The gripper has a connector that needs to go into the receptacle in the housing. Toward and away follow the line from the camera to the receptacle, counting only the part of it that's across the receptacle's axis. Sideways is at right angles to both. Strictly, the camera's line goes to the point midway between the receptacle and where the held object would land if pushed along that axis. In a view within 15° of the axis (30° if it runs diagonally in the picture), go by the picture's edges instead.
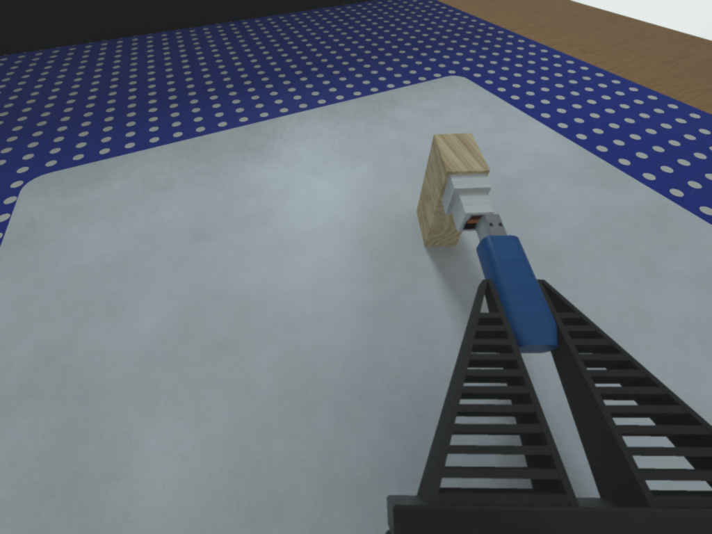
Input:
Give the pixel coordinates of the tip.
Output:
[488, 220]
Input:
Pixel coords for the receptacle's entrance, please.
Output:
[475, 222]
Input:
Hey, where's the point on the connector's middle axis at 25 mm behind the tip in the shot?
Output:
[507, 272]
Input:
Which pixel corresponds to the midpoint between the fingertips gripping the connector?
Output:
[510, 282]
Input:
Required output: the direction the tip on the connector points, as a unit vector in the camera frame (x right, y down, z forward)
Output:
[0.01, -0.82, 0.57]
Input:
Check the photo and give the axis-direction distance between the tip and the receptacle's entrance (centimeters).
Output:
0.3
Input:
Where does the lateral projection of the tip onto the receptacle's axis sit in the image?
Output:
[477, 227]
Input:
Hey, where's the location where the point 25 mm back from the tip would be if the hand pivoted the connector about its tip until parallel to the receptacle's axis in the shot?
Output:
[509, 272]
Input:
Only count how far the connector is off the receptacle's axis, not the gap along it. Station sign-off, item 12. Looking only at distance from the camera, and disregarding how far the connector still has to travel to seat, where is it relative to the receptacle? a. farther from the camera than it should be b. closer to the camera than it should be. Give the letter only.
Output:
b
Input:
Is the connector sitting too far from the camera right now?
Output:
No
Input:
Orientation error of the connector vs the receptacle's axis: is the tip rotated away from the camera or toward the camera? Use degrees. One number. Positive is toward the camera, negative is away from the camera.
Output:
-1
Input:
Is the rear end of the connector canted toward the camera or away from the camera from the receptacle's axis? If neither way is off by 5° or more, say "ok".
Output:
ok
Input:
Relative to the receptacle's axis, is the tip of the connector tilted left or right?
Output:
right
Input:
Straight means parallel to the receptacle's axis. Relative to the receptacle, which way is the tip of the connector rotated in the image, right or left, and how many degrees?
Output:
Right, 2 degrees
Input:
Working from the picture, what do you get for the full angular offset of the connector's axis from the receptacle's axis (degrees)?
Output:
2
